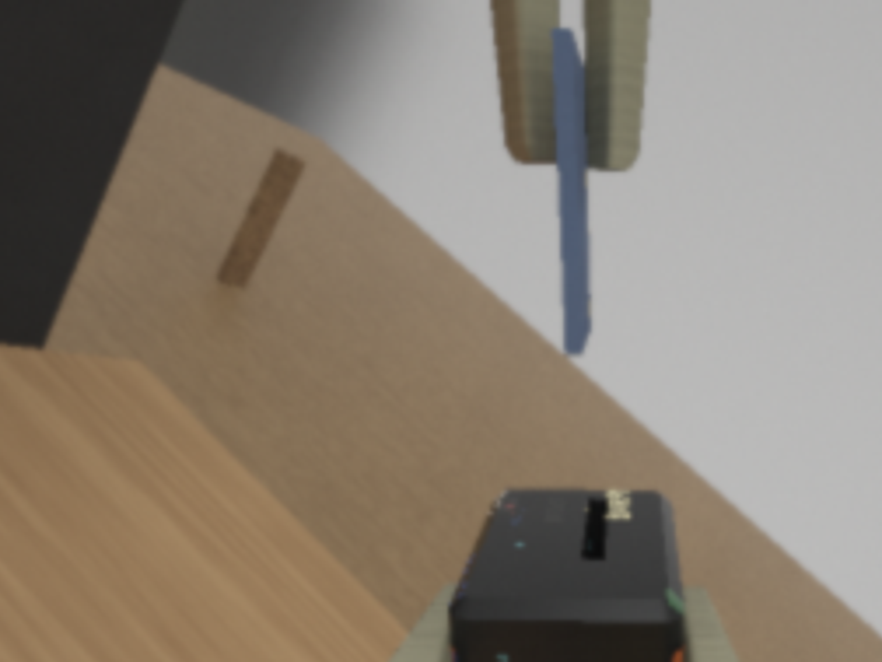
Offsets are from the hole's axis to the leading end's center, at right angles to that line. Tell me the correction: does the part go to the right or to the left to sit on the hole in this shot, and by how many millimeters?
To the right, 2.1 millimeters

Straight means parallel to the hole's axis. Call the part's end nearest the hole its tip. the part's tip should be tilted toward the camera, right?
no

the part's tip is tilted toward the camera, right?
yes

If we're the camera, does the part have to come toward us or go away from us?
away from us

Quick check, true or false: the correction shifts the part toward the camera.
False

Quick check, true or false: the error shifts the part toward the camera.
True
